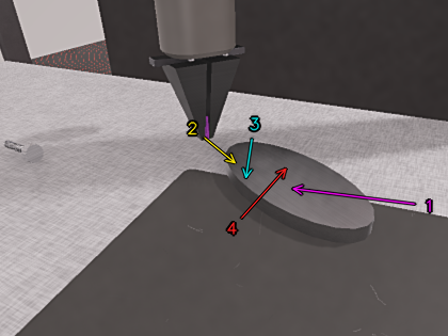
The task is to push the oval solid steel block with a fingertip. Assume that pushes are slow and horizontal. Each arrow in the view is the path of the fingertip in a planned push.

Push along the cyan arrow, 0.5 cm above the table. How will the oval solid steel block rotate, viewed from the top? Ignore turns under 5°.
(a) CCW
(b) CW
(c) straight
a
